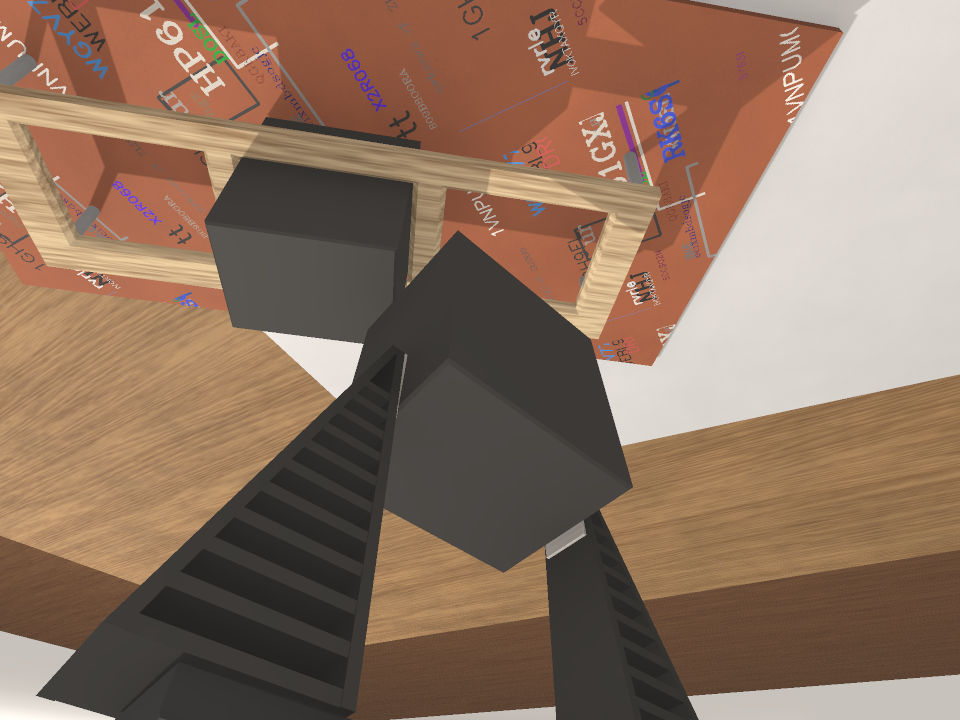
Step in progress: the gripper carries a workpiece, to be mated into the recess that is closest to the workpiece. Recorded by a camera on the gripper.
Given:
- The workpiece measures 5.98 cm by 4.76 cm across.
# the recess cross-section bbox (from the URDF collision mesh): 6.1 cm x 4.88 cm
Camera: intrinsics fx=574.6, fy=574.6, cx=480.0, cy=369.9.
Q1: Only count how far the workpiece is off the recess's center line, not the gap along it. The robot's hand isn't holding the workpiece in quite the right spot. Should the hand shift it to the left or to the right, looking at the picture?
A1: It should shift it to the right.
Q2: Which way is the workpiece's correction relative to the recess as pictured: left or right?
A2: Right
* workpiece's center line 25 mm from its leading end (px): (480,377)
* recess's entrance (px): (516,256)
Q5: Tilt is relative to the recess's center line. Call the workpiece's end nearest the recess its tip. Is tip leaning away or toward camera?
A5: away
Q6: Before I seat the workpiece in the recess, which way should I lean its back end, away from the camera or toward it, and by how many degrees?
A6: Away from the camera, by 13 degrees.
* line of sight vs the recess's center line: 38 deg
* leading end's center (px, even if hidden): (479,333)
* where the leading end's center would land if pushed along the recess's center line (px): (484,252)
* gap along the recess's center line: 44.2 mm
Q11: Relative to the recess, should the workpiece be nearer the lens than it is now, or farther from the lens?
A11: Farther
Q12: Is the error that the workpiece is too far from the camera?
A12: No
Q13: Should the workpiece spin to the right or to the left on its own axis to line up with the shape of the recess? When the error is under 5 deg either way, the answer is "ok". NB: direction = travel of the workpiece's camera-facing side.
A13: left
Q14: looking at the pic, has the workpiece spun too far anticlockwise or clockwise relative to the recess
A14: clockwise
